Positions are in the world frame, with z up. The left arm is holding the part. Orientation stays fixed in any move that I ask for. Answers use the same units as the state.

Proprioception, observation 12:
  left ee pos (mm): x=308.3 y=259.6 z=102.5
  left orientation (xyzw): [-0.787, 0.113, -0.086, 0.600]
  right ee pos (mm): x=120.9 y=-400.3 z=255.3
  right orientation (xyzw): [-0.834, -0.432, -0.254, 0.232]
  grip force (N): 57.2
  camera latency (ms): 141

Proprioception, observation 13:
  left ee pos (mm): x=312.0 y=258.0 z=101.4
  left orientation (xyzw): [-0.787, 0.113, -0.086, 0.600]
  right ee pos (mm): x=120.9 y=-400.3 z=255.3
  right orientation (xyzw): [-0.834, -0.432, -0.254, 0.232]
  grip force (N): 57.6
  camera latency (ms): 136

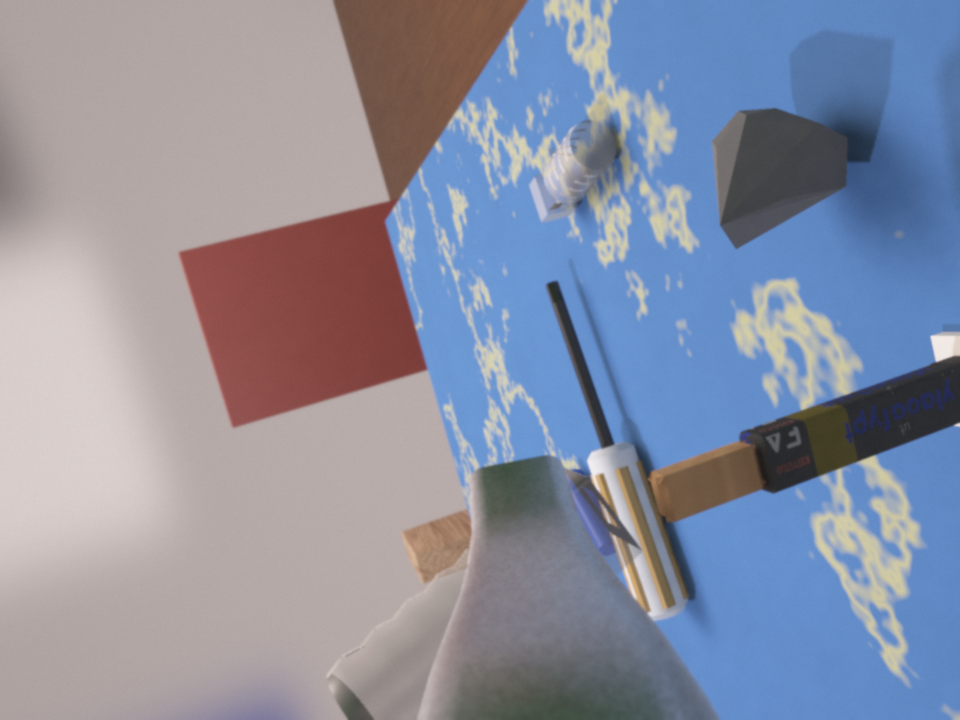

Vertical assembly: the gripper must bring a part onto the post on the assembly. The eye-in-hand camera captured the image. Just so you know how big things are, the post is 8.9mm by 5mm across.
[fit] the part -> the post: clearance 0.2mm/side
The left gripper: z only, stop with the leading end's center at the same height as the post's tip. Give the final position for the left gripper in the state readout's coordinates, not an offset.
x=312.0 y=258.0 z=92.4

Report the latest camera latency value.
136 ms

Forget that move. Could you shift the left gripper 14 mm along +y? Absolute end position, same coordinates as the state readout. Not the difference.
x=312.0 y=272.0 z=101.4
